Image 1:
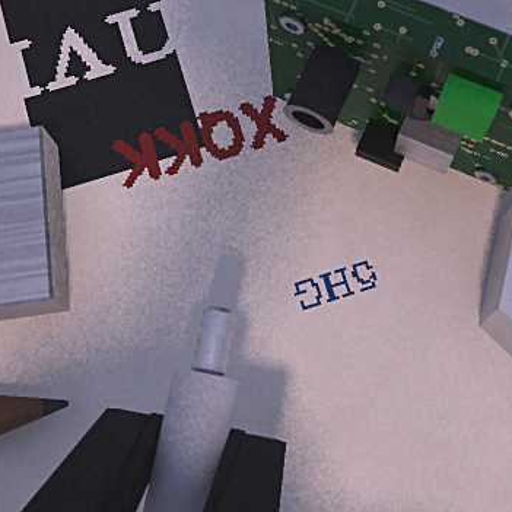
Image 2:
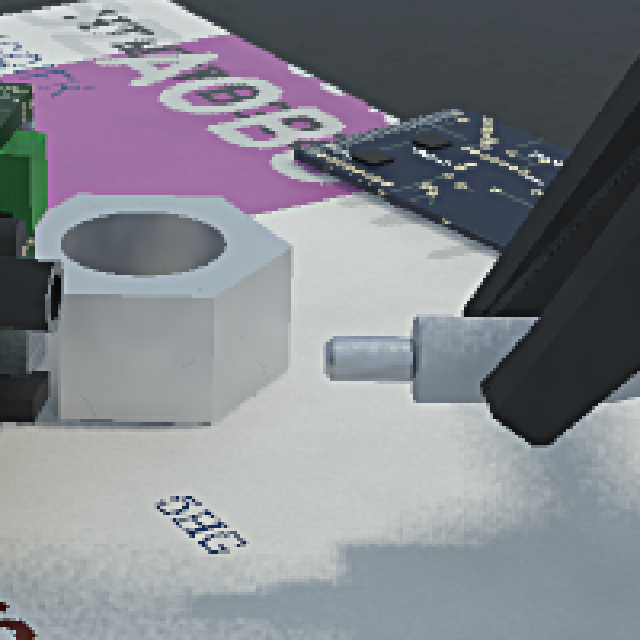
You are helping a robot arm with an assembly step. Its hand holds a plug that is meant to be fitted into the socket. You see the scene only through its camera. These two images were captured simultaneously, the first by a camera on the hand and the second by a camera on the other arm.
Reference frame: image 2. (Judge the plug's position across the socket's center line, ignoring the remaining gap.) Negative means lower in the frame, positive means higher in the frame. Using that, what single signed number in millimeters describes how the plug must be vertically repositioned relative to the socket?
+4.6 mm
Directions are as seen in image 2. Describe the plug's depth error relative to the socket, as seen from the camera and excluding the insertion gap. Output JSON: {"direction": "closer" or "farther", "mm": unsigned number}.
{"direction": "farther", "mm": 1.5}
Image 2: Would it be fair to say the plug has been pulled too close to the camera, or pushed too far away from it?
pushed
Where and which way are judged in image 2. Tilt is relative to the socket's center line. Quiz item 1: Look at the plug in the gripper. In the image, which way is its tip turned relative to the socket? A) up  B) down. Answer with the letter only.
B
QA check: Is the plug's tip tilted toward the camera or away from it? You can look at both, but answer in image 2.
The tip is tilted 12° toward the camera.
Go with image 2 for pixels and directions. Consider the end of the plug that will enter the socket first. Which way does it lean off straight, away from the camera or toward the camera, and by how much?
Toward the camera, 12°
